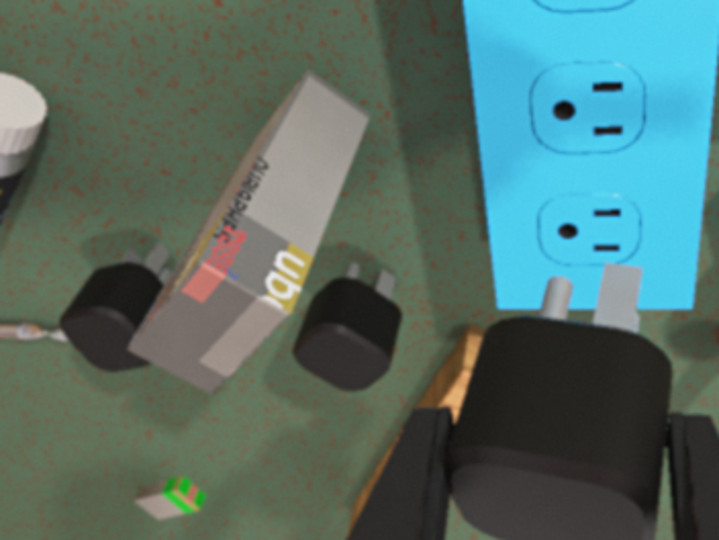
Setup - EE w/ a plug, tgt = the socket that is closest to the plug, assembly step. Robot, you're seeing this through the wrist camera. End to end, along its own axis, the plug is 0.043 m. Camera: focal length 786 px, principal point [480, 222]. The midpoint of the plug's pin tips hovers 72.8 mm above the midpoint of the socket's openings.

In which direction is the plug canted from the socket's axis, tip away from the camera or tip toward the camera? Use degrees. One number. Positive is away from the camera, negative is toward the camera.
-6
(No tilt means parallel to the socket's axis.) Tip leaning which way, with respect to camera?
Toward the camera.
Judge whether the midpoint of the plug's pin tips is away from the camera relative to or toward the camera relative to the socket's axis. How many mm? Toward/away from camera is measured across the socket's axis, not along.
toward, 7 mm
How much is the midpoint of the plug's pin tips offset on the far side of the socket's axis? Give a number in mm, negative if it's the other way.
-7
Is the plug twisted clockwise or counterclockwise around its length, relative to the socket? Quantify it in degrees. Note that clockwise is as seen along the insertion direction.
clockwise, 1°
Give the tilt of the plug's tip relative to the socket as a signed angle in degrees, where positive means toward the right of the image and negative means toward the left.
+10°
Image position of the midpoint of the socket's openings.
[587, 110]
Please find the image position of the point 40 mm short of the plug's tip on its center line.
[549, 498]
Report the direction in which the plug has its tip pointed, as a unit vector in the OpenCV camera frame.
[0.25, -0.70, 0.67]
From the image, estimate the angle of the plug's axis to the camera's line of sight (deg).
50°
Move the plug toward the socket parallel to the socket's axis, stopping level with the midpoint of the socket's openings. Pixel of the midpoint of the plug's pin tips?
[589, 86]
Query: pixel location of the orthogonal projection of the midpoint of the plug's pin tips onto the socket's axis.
[590, 314]
